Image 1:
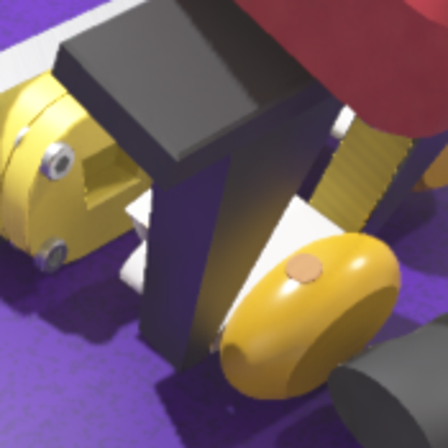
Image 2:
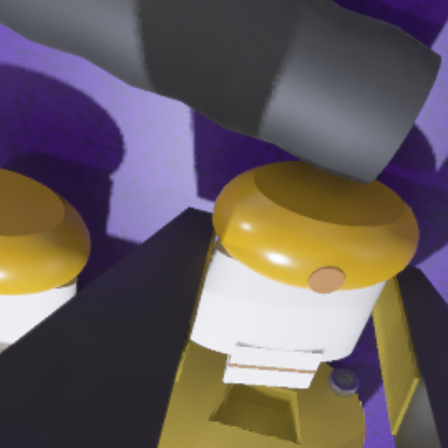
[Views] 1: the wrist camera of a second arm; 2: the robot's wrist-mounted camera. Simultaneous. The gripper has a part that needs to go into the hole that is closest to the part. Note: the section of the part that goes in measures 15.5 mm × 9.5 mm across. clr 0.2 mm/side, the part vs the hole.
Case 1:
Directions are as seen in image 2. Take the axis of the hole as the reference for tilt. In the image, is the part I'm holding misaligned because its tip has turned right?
No

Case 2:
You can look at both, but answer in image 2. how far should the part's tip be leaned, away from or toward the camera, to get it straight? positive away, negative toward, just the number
+4°

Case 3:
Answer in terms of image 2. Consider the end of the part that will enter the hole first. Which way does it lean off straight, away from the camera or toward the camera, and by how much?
Toward the camera, 4°

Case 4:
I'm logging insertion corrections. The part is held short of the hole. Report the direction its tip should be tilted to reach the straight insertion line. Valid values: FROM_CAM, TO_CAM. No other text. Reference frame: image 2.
FROM_CAM

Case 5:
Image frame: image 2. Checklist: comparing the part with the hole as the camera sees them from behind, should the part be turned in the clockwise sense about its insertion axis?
Yes

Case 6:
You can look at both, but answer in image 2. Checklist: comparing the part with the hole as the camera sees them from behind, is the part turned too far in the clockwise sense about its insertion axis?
No

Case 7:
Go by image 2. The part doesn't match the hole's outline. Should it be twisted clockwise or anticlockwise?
clockwise

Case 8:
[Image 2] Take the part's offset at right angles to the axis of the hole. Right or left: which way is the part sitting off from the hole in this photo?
left

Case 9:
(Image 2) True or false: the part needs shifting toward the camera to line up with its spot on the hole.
True
